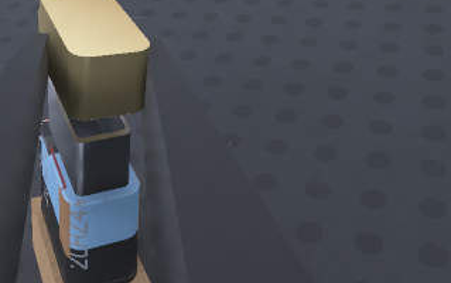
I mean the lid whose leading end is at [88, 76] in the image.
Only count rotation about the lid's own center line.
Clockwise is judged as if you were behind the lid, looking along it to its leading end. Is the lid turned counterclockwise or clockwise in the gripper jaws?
counterclockwise
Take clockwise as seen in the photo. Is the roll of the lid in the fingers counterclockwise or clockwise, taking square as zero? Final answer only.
counterclockwise
